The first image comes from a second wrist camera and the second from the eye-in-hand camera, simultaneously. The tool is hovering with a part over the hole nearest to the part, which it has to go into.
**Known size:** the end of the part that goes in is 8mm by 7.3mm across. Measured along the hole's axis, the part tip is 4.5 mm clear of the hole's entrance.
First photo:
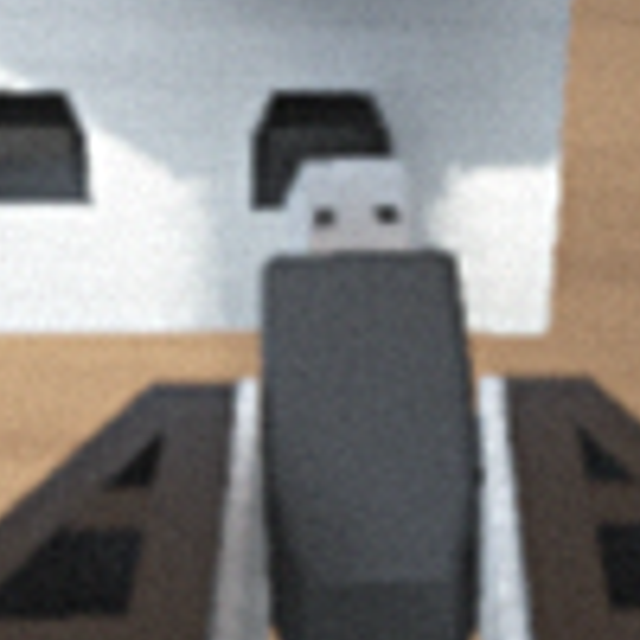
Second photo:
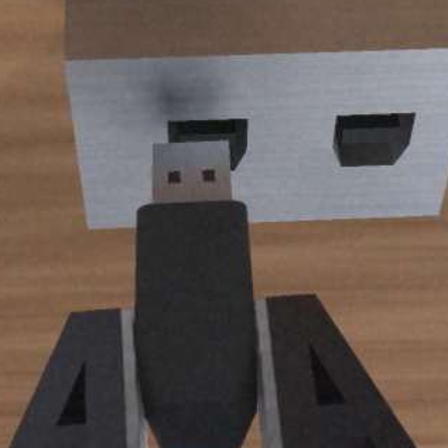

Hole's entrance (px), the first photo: x=321, y=151
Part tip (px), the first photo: x=353, y=210
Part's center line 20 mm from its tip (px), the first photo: x=367, y=431
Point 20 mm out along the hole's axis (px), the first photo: x=321, y=325
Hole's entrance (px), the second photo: x=207, y=146
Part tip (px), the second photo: x=192, y=167
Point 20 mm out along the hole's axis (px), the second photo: x=218, y=290
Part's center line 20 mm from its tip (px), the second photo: x=196, y=304
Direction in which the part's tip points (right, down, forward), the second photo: [-0.04, -0.79, 0.62]
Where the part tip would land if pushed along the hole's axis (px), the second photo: x=190, y=137
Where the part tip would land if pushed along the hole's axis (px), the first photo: x=352, y=174

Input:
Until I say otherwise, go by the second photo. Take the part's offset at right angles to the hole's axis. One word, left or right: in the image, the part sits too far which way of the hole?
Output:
left

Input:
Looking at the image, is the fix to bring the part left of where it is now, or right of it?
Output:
The fix is to bring it right.

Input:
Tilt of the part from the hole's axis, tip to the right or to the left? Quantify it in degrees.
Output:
1° right

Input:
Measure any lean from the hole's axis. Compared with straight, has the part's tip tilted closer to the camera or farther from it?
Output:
Farther from the camera.

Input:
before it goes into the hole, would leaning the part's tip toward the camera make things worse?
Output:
no

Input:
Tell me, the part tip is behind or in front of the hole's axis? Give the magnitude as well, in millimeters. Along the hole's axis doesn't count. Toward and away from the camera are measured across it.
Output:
2 mm in front

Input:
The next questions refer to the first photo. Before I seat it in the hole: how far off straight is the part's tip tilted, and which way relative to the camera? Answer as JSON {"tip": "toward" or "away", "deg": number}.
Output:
{"tip": "toward", "deg": 7}

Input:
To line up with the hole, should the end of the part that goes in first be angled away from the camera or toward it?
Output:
away

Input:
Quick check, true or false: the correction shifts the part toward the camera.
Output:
True

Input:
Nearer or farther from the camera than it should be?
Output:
farther
